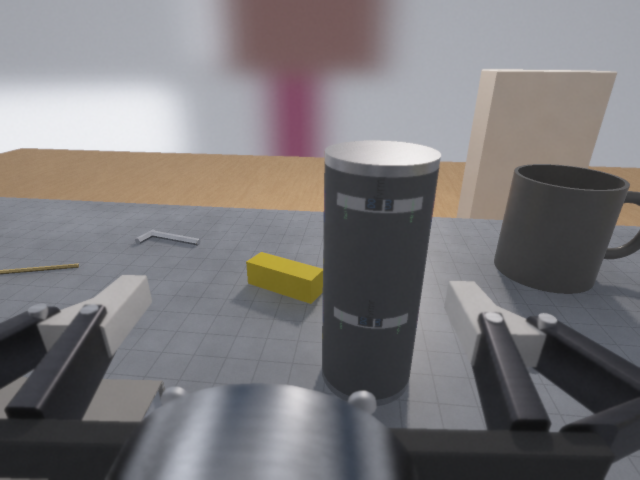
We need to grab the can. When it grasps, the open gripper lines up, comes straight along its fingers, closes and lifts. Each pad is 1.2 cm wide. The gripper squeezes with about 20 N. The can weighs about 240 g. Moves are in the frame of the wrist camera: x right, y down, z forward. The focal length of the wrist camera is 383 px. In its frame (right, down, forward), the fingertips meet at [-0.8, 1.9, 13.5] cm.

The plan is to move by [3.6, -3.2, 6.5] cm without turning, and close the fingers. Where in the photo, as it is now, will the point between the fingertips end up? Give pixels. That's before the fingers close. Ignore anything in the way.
[373, 213]

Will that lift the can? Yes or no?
Yes
